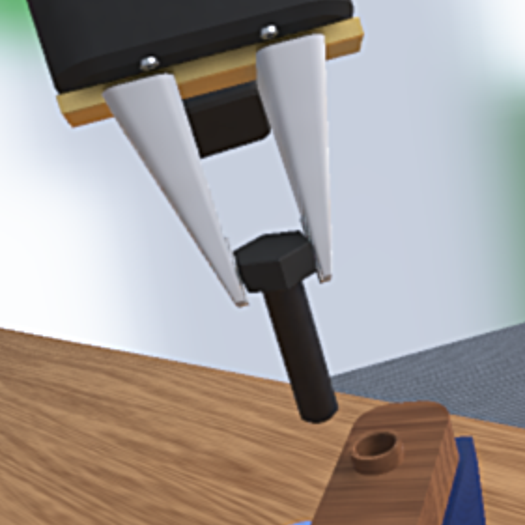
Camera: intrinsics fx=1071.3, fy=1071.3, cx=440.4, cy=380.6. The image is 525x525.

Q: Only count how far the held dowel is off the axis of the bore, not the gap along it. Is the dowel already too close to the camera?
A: No
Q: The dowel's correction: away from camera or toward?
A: Toward the camera.
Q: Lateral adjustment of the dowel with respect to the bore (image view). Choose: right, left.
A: Right
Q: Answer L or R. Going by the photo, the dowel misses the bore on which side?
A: L
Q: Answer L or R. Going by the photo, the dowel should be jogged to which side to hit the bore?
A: R
